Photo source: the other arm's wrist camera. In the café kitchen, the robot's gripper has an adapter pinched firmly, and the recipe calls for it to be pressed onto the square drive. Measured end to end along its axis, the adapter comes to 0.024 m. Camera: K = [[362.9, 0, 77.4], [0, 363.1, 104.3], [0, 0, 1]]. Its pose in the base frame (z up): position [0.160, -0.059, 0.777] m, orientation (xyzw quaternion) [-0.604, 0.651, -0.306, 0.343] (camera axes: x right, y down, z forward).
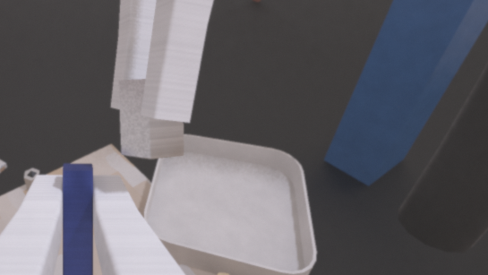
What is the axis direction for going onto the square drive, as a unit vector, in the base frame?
[-0.52, 0.08, -0.85]

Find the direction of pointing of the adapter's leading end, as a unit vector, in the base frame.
[-0.53, 0.04, -0.85]

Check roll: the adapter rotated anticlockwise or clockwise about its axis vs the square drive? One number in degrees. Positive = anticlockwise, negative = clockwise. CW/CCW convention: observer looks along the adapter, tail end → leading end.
15

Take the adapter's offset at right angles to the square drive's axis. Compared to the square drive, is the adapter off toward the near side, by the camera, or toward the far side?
Toward the far side, 4.4 mm.

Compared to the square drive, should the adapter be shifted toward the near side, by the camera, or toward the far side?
Toward the near side, 4.4 mm.

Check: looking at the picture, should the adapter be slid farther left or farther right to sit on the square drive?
Farther left

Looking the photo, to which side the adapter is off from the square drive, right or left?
Right
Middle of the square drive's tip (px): [77, 166]
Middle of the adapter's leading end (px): [153, 152]
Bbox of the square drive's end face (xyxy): [62, 163, 93, 170]
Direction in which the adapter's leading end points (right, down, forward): [0.04, 1.00, 0.06]
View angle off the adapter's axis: 79°
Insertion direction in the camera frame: [0.00, 1.00, 0.07]
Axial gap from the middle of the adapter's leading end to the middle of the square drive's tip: 4.4 mm
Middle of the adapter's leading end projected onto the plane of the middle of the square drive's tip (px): [153, 165]
